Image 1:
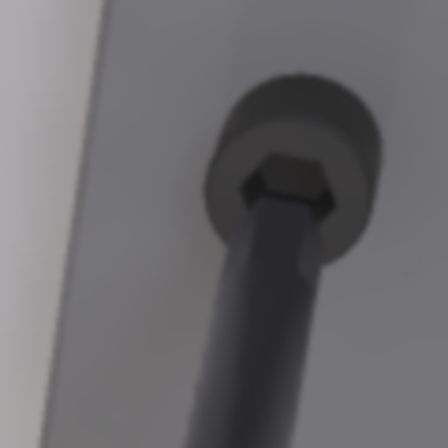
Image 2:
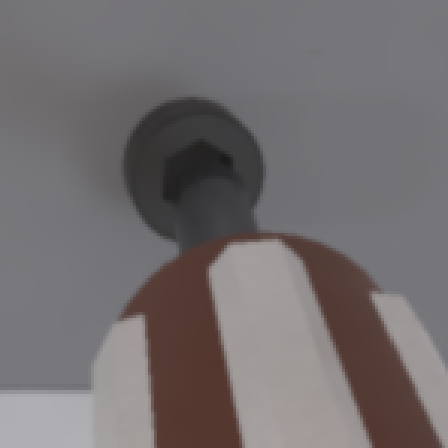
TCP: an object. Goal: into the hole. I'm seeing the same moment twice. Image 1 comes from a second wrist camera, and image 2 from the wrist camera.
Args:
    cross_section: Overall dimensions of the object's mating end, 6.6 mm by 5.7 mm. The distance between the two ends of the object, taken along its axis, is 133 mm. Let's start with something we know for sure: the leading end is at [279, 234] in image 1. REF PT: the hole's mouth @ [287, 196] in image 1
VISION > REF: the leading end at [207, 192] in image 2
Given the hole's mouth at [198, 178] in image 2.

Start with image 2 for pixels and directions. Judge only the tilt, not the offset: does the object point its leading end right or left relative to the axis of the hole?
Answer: Right
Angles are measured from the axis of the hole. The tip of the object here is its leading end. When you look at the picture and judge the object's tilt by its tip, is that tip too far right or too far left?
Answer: The tip is too far right.
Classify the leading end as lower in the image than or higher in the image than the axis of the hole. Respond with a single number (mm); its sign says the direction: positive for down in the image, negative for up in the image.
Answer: 0.1
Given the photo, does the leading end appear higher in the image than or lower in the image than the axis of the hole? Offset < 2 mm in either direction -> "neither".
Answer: neither
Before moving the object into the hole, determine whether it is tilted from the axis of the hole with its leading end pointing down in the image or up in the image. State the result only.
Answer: Up
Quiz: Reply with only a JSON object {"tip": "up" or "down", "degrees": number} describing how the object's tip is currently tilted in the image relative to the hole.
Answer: {"tip": "up", "degrees": 2}
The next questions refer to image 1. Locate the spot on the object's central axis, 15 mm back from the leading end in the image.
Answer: [257, 340]
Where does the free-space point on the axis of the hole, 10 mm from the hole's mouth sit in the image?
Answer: [272, 251]
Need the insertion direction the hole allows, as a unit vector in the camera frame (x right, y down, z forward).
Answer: [0.21, -0.49, 0.85]
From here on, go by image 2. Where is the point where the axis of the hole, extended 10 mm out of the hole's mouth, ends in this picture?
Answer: [211, 197]
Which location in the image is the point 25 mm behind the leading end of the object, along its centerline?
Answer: [222, 256]
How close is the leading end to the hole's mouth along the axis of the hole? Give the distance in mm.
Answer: 6.9 mm
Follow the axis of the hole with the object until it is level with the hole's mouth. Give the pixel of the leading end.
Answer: [197, 179]
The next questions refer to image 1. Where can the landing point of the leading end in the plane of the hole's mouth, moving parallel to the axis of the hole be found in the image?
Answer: [289, 197]
